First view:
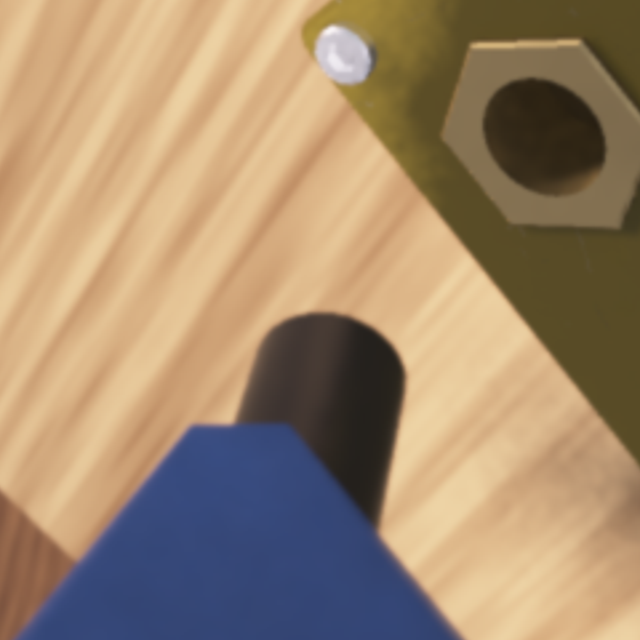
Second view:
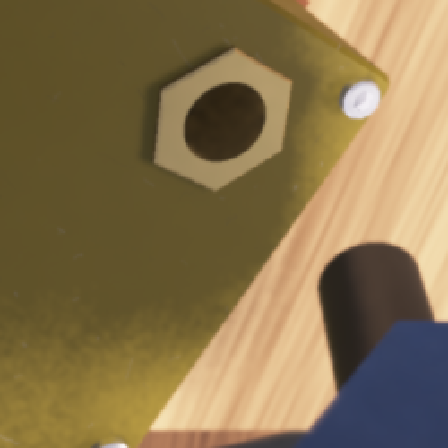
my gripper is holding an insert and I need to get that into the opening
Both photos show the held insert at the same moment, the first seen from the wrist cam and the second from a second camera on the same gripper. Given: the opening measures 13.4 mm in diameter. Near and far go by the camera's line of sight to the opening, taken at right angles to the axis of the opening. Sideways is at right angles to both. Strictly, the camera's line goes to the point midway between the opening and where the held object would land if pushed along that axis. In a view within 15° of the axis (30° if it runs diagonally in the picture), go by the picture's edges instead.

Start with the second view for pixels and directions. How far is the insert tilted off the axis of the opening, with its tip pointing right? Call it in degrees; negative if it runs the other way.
18
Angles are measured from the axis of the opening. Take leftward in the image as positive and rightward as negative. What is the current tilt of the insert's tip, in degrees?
-18°
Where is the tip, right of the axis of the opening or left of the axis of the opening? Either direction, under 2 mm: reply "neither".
neither
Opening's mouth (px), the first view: [543, 137]
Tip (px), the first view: [329, 375]
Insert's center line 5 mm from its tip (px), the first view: [320, 414]
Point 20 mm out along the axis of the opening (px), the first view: [457, 231]
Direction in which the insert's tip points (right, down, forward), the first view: [0.20, -0.47, 0.86]
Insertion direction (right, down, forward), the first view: [0.53, -0.41, 0.74]
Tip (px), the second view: [369, 283]
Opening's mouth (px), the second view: [225, 122]
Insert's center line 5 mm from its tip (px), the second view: [376, 310]
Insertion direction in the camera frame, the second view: [-0.53, -0.42, 0.74]
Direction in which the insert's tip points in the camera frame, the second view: [-0.20, -0.49, 0.85]
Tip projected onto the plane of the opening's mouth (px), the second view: [224, 122]
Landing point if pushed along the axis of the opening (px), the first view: [545, 138]
